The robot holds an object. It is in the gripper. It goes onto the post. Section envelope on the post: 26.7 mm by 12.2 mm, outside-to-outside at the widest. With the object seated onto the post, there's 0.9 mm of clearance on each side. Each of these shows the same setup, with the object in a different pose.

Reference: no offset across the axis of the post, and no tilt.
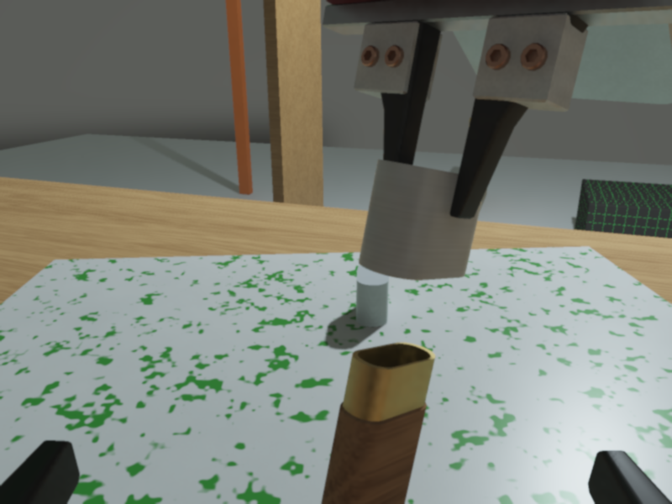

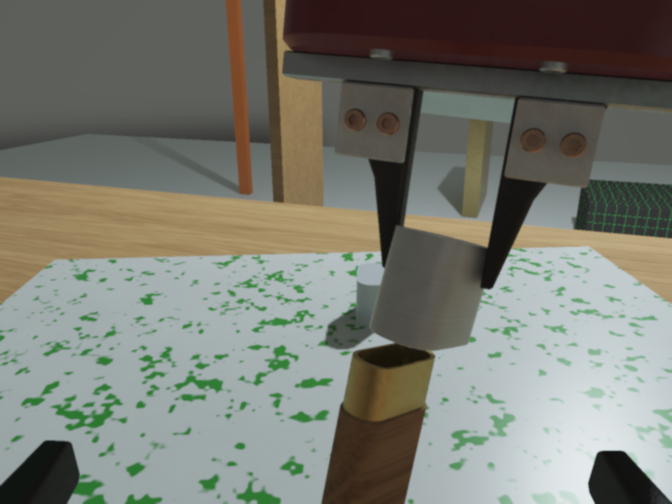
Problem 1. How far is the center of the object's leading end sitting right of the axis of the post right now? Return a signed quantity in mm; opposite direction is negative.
+5.1
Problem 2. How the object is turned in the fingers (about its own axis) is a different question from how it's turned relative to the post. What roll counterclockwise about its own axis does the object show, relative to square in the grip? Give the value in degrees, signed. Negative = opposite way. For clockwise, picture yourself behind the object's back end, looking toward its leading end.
-19
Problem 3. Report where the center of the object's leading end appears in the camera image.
(420, 335)

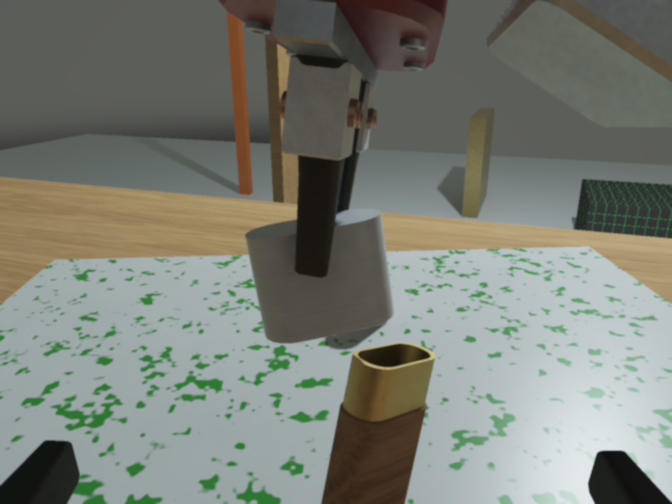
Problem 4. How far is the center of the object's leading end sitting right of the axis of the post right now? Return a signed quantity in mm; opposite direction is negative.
-17.8
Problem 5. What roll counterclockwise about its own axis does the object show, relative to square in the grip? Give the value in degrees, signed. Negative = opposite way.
+17
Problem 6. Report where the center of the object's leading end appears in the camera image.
(329, 322)

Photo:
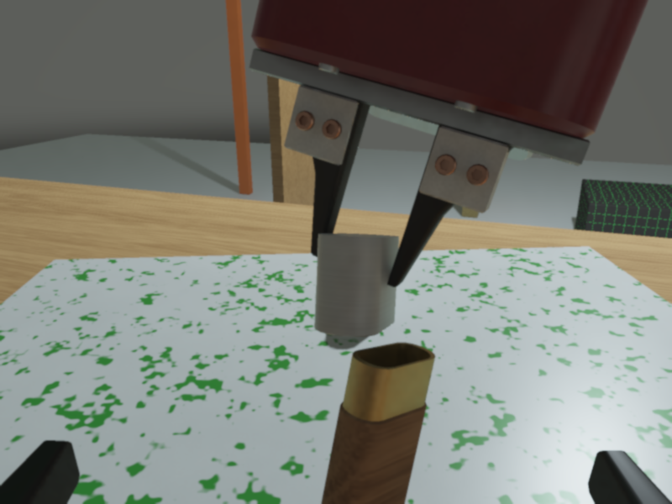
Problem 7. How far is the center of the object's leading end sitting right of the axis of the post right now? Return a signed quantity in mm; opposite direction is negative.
-11.9
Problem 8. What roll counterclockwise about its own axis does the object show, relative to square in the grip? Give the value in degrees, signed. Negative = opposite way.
-1
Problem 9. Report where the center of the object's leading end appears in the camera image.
(356, 325)

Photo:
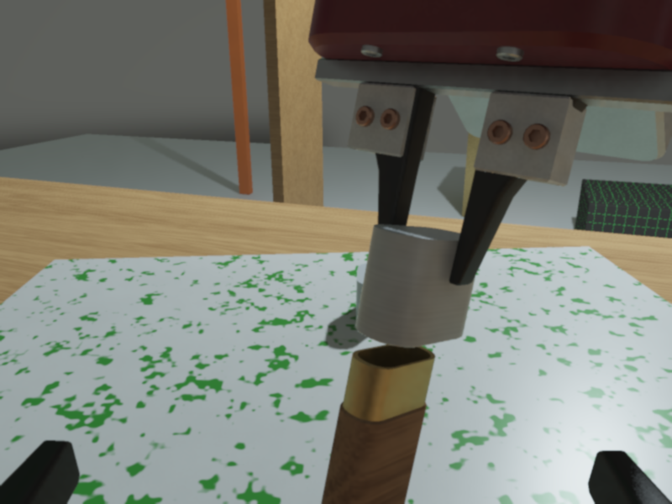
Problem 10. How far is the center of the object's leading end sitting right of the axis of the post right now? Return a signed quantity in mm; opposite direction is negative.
+2.5
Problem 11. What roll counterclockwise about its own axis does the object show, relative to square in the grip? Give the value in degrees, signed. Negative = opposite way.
-5
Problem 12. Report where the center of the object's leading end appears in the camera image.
(410, 330)

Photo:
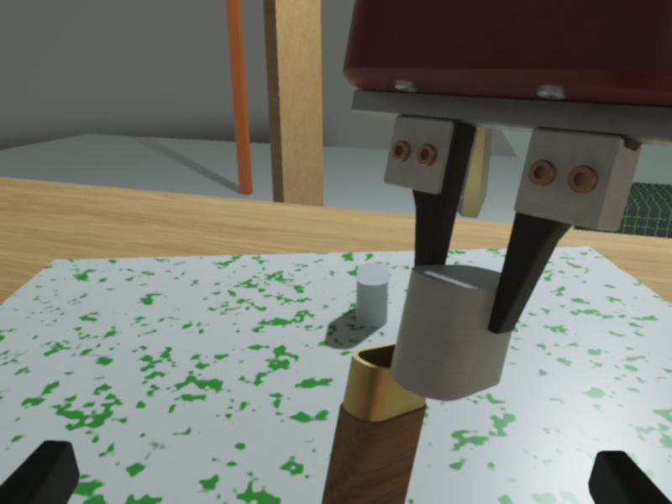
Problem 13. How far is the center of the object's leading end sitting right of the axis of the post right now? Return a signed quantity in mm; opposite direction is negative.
+13.3
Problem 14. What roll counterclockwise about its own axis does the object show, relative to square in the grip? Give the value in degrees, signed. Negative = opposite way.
+3
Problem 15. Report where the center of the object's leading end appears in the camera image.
(446, 377)

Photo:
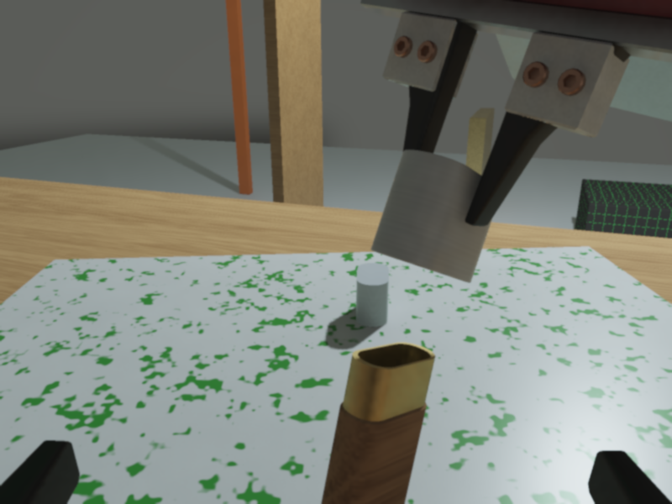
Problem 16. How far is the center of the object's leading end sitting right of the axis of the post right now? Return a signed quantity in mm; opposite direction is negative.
+2.0
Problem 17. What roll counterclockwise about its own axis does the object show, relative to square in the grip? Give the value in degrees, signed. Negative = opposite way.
-2
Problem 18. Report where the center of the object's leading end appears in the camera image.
(421, 267)

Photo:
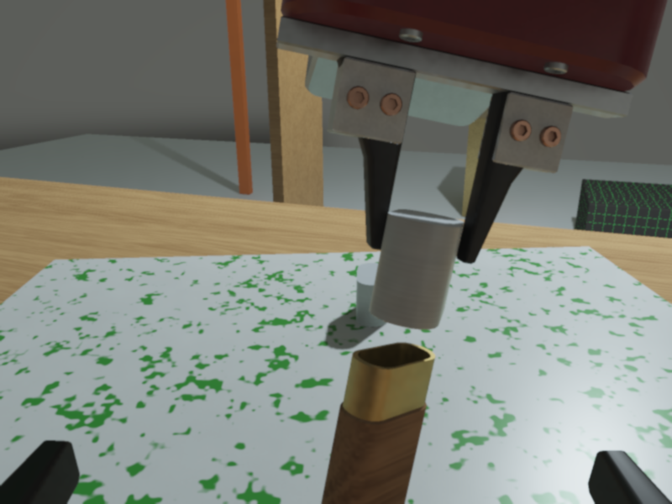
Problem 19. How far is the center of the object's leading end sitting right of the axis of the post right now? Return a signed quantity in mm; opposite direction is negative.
+0.9
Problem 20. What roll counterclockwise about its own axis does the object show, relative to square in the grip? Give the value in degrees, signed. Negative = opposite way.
-24
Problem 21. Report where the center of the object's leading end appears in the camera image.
(408, 310)
